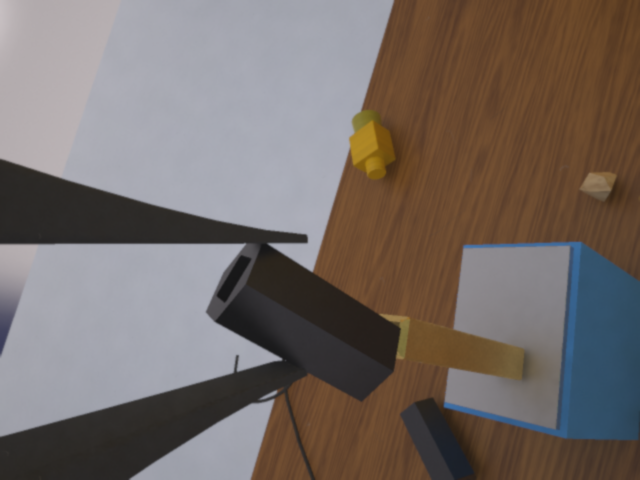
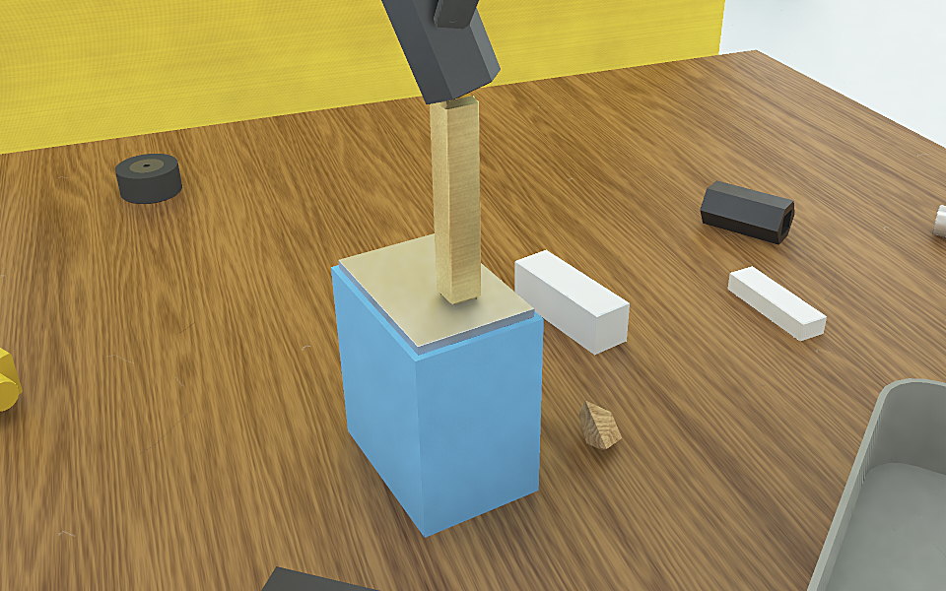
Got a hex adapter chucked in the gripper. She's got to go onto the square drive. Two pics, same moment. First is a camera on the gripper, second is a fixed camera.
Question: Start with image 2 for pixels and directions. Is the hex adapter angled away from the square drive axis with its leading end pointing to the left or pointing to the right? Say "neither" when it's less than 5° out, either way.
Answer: Right

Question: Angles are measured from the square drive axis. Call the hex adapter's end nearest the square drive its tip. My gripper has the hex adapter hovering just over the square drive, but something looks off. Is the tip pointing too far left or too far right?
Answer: Too far right.

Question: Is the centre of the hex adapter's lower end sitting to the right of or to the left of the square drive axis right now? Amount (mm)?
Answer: 3.3 mm right

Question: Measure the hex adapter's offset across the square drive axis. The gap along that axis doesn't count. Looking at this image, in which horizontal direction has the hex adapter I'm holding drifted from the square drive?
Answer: To the right.

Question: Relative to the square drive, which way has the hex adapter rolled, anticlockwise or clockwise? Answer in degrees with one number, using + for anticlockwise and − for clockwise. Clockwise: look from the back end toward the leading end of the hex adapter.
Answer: -12

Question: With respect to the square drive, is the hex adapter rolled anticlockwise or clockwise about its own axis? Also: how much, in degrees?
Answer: 12° clockwise

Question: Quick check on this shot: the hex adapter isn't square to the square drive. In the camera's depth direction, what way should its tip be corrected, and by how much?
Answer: Away from the camera, 9°

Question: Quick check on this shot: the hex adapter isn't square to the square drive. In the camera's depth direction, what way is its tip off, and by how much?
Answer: Toward the camera, 9°

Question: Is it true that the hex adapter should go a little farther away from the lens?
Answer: Yes

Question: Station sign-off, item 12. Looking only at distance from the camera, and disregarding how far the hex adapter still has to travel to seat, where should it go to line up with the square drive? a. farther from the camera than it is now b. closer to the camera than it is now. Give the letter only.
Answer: a
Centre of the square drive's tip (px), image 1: (386, 334)
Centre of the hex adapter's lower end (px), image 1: (371, 358)
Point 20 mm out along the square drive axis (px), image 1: (341, 324)
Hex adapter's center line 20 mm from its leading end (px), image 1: (318, 327)
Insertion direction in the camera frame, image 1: [0.73, 0.26, 0.63]
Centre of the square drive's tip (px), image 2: (453, 94)
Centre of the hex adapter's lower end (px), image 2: (463, 87)
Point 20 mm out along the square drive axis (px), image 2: (452, 34)
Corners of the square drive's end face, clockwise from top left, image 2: (432, 92), (460, 86), (475, 96), (447, 102)
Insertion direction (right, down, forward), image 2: [0.01, 0.85, 0.53]
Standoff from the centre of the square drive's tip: 4.9 mm
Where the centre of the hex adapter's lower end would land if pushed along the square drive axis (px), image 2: (464, 101)
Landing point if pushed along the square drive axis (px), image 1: (381, 360)

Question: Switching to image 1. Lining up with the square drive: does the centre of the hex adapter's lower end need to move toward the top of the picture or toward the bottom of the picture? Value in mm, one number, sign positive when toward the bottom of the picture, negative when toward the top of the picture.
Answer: -7.8
